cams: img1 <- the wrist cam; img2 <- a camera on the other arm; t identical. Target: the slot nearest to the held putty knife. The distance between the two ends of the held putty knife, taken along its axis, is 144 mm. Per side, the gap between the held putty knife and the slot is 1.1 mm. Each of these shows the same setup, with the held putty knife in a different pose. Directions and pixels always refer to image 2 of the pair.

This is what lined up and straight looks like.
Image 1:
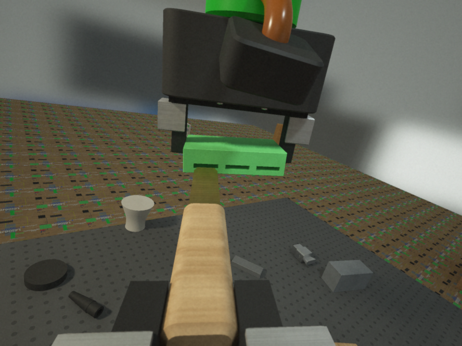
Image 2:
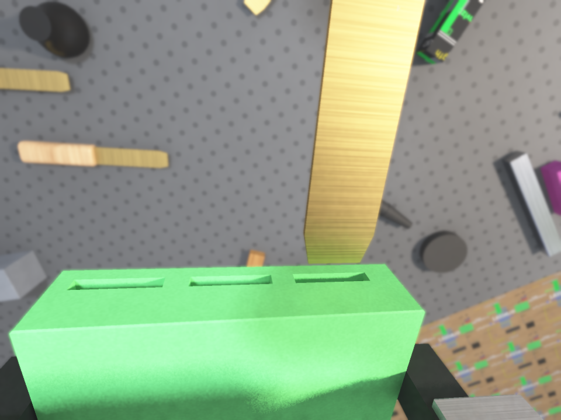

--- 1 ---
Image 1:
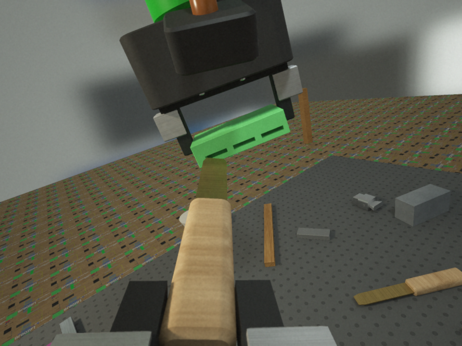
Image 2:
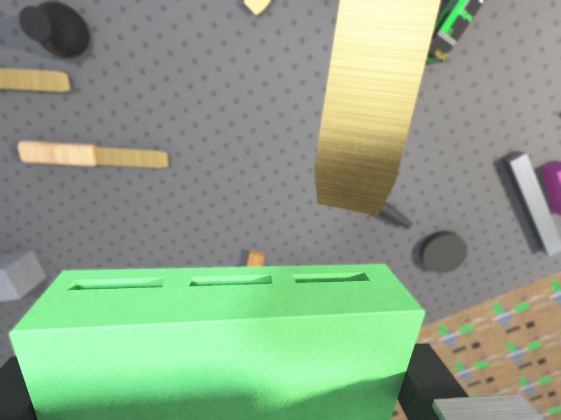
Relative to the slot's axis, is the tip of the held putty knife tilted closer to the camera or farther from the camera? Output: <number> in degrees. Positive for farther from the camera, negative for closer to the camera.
-4
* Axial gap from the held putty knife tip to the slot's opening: 20.1 mm

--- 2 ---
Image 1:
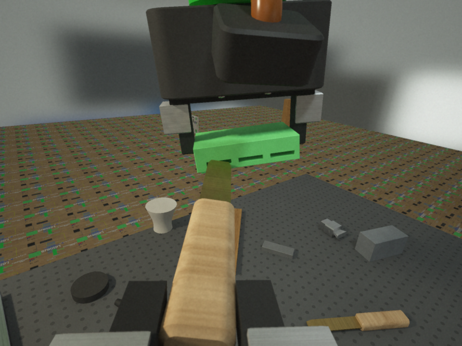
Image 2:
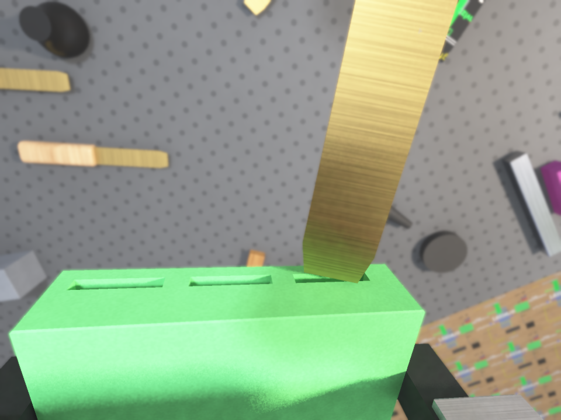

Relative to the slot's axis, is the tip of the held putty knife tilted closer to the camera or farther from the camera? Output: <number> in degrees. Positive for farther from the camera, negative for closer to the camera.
-2
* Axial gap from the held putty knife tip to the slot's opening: 1.4 mm
